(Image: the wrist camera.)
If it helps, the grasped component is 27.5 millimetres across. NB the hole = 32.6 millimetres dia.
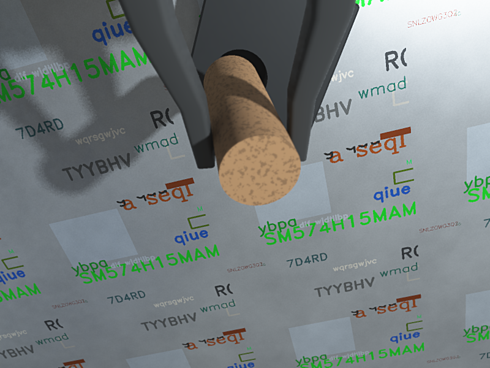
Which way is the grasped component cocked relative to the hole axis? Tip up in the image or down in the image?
up

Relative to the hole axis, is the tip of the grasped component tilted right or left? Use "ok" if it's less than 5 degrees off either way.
left

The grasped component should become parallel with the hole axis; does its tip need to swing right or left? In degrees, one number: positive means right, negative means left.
7.4

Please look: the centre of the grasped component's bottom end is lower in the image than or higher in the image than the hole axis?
higher

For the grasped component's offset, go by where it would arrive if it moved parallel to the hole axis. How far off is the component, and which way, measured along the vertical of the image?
5.4 mm toward the top
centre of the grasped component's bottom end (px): (231, 83)
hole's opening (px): (239, 78)
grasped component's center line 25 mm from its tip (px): (237, 102)
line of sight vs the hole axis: 13.1 degrees
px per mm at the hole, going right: 1.7
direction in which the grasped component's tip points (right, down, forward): [-0.14, -0.56, 0.82]

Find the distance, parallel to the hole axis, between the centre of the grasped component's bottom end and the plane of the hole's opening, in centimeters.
Hard to tell from nearly end-on: probably 2.90 to 5.40 cm. A side view would help.
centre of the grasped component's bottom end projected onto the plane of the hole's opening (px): (232, 69)
